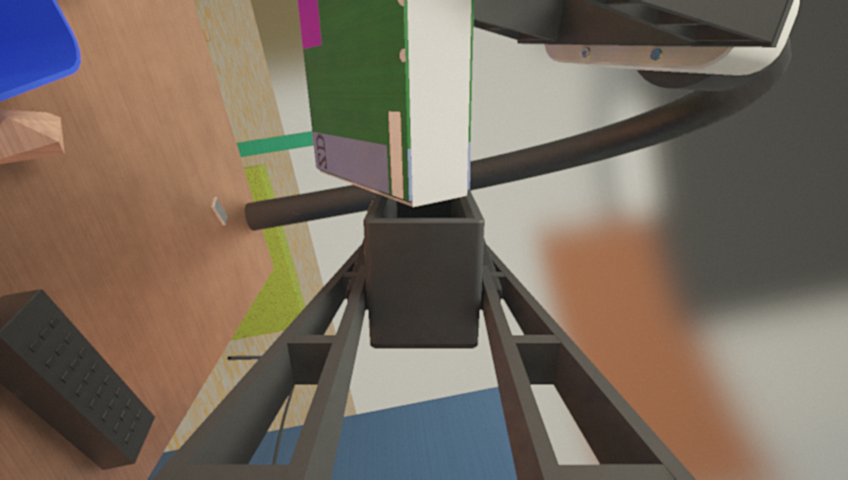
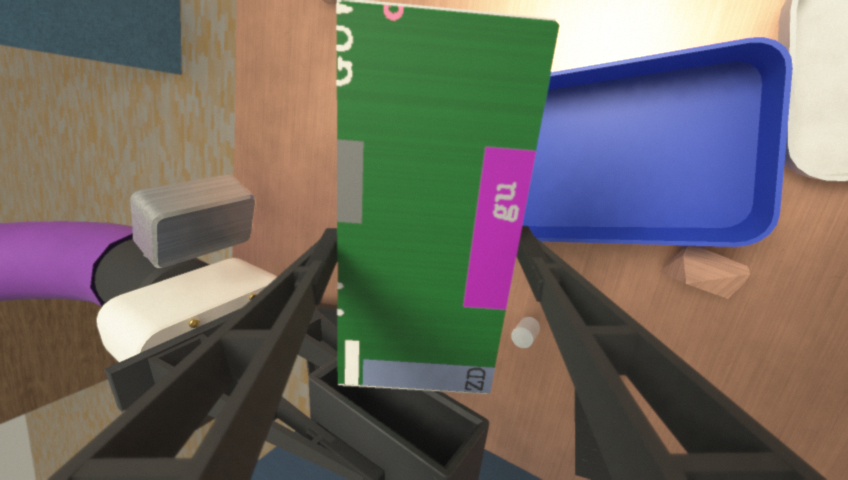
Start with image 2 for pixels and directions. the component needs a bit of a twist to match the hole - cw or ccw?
cw

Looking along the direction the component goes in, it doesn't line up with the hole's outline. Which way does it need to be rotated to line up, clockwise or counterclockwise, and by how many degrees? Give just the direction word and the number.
clockwise 36

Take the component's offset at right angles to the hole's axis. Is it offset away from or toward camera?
Away

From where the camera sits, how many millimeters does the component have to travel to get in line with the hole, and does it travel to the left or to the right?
7.0 mm, to the left

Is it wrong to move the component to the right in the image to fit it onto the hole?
Yes
